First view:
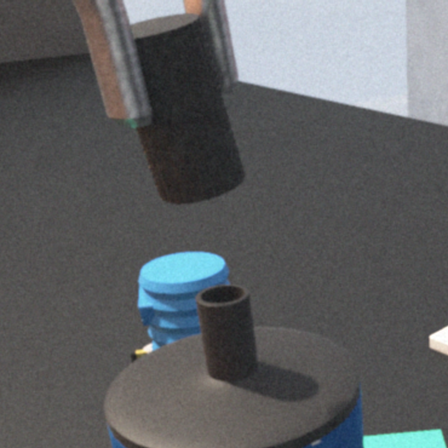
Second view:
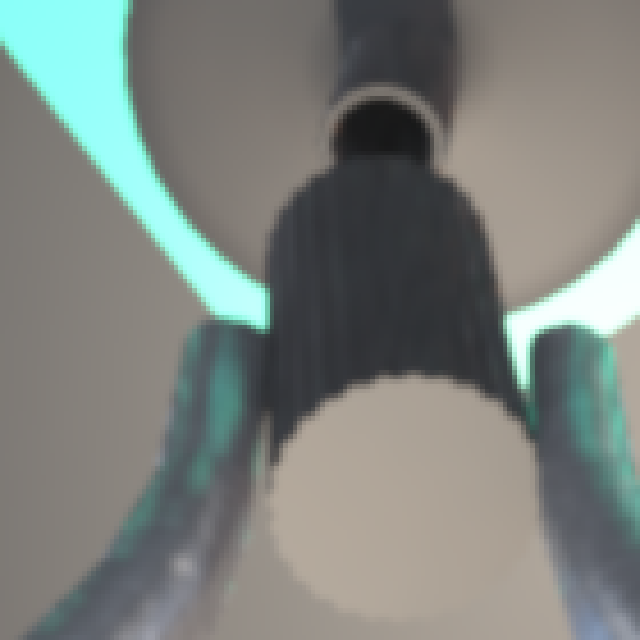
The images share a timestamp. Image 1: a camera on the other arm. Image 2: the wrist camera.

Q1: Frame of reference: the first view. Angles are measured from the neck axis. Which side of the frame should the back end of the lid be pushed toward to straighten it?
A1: Right
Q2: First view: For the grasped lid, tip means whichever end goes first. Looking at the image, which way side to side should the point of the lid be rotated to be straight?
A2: Left
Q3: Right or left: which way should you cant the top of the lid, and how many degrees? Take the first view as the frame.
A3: Right, 9.3 degrees
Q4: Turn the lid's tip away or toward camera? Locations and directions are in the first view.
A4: toward
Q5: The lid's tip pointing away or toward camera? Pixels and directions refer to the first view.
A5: away
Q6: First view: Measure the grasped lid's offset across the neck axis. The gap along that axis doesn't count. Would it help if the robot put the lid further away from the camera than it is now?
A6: Yes
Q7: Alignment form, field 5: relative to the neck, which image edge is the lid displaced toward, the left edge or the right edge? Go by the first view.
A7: Left edge
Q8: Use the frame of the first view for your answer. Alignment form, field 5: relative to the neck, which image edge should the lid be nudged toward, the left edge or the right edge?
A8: Right edge
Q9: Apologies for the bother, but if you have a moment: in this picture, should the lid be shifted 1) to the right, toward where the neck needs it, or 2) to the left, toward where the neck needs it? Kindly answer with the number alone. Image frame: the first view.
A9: 1
